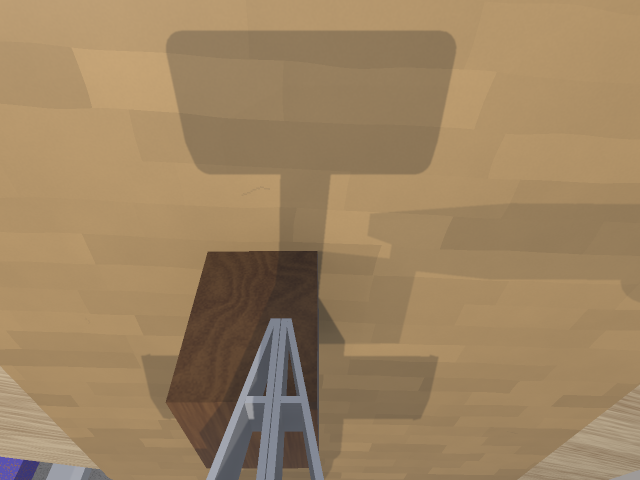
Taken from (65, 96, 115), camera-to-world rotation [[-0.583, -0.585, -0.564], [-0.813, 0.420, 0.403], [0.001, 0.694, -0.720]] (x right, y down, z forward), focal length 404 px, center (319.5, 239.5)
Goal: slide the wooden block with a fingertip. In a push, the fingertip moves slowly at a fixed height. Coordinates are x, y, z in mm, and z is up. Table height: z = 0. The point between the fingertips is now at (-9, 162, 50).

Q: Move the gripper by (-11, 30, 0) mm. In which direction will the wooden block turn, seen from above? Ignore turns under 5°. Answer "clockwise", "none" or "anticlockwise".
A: anticlockwise
